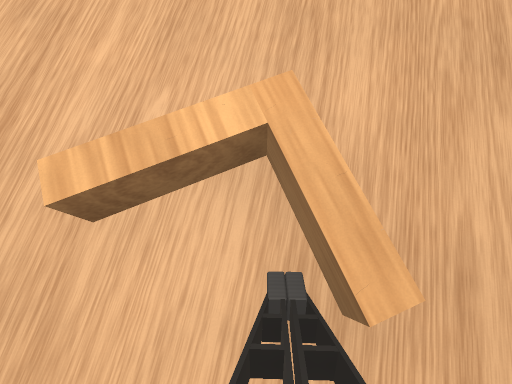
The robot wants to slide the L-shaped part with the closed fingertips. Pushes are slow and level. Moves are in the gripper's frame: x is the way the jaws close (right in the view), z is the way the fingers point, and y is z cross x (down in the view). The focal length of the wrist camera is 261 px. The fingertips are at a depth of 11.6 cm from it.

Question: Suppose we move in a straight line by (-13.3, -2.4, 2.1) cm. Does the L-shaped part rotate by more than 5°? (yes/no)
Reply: no

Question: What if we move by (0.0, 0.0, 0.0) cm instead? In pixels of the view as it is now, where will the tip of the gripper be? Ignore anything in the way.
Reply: (284, 282)

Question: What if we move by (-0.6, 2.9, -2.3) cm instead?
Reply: (270, 376)
